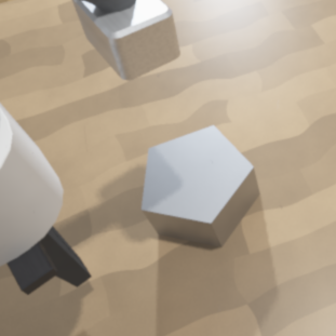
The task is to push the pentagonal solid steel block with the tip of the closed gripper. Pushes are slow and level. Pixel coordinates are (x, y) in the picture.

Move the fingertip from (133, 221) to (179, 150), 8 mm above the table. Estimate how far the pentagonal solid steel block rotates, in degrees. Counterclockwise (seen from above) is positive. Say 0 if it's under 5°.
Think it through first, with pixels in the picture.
In the picture, it goes mostly up.
The center of mass is at (200, 186). Projected to the push's height, it's at (202, 193).
The push's line passes left of the center of mass.
Pushing up, left of the center of mass, turns it clockwise.
Answer: -23
